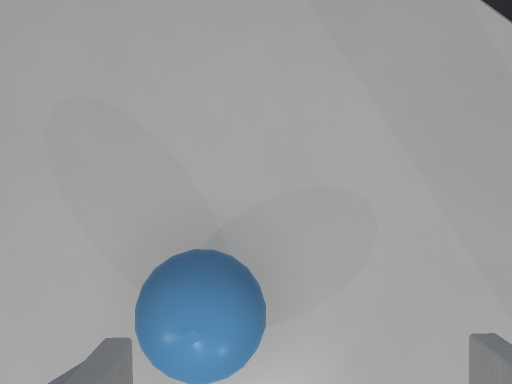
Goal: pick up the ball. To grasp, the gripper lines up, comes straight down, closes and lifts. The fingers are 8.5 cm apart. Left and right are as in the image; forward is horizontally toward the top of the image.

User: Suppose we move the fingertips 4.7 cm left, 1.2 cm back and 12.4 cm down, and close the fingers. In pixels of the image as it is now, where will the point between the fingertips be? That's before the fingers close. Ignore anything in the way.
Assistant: (188, 291)

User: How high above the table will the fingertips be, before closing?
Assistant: 2.9 cm

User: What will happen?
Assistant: It's held firmly, and lifts cleanly.

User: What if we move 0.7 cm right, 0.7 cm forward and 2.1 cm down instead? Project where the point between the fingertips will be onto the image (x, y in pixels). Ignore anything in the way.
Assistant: (315, 315)

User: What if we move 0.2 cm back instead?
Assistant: (300, 377)
